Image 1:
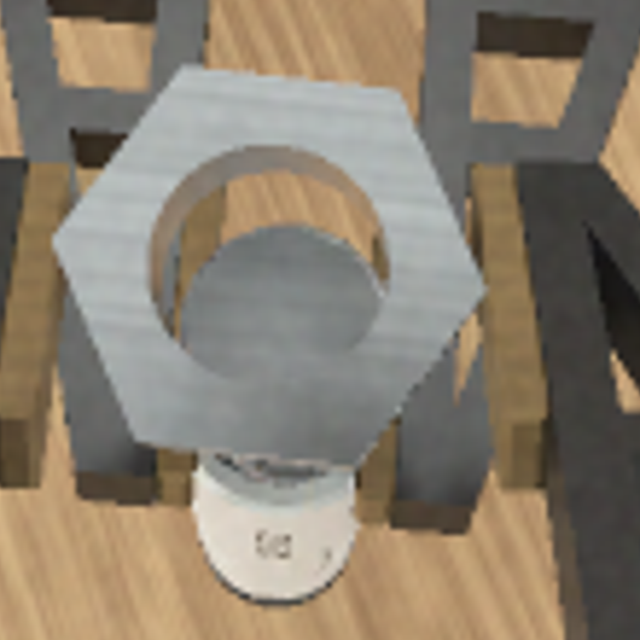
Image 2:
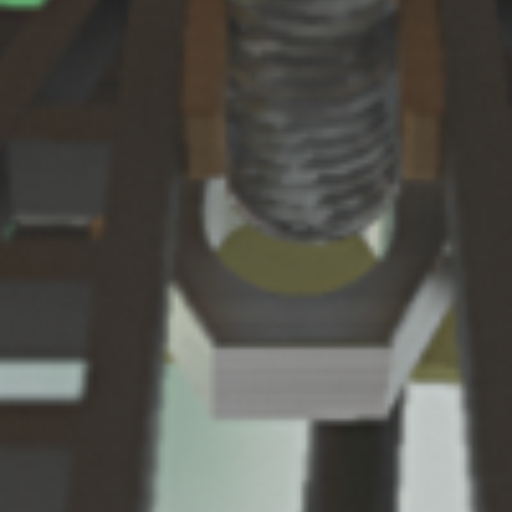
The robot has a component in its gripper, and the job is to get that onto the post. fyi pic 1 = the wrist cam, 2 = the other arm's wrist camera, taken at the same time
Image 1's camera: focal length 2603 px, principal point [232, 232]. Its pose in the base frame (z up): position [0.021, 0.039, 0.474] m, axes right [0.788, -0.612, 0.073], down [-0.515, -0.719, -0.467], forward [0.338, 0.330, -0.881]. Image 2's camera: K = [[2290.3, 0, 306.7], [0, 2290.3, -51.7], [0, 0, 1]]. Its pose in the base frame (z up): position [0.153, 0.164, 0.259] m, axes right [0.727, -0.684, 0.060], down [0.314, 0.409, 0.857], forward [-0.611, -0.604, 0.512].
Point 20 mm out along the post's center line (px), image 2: [310, 343]
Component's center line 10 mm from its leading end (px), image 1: [267, 264]
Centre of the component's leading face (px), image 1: [274, 283]
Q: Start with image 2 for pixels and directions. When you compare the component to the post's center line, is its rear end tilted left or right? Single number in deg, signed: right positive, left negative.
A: -2
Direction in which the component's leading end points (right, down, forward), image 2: [0.03, -0.60, -0.80]
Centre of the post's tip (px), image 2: [310, 172]
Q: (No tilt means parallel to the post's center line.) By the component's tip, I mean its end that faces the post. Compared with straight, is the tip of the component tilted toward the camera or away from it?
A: The tip is tilted 5° toward the camera.
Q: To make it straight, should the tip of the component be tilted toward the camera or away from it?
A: The tip should be tilted 5° away from the camera.
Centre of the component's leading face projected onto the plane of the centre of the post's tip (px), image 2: [299, 199]
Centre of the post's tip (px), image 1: [285, 326]
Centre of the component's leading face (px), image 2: [299, 210]
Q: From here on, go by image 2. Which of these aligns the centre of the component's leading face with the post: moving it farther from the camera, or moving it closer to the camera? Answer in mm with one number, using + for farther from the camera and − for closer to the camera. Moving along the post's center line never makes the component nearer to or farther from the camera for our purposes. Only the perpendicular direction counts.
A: +2.1
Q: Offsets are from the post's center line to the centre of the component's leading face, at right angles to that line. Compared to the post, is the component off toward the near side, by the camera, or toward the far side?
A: Toward the near side, 2.1 mm.
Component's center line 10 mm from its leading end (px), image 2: [295, 286]
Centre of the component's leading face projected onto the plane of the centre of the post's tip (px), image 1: [274, 287]
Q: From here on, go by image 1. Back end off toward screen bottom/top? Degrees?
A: Toward screen bottom, 5°
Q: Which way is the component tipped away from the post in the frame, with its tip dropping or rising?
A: rising
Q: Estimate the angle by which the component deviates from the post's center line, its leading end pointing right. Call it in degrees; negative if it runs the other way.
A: +2
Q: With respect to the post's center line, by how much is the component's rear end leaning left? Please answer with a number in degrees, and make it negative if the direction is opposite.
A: +2
